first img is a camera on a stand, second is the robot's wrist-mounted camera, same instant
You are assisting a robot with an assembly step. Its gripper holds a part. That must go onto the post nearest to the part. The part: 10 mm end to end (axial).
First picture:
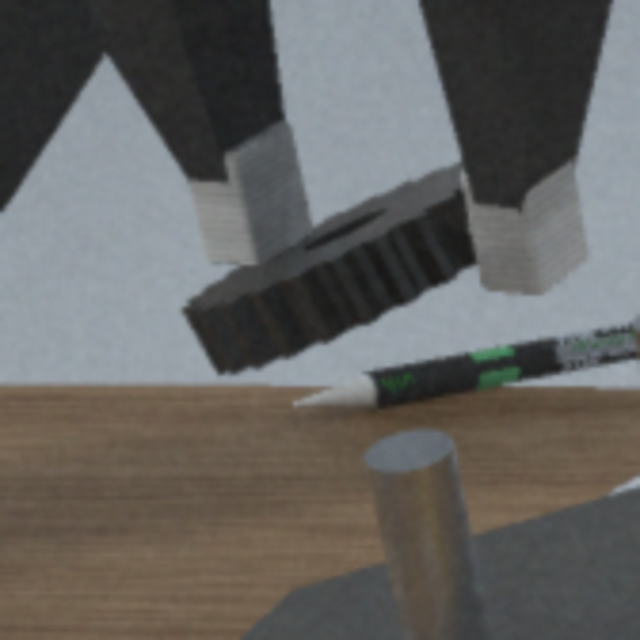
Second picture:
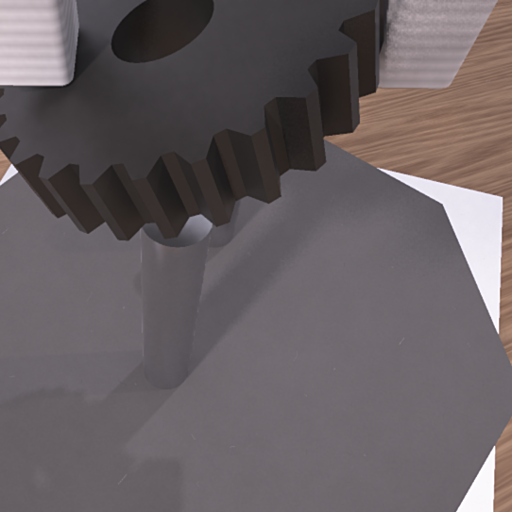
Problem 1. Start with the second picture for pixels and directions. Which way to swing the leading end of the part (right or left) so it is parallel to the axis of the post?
Left
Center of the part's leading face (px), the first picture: (376, 291)
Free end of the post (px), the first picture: (409, 450)
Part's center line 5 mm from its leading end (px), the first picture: (360, 260)
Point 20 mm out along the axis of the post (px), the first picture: (383, 327)
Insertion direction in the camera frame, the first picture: [0.08, 0.90, 0.42]
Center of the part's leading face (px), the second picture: (185, 92)
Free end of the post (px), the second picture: (176, 218)
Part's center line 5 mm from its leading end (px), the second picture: (173, 59)
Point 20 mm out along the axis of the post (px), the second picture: (182, 125)
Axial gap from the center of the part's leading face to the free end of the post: 25.5 mm
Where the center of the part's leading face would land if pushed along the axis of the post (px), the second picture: (176, 217)
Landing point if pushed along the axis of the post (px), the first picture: (409, 450)
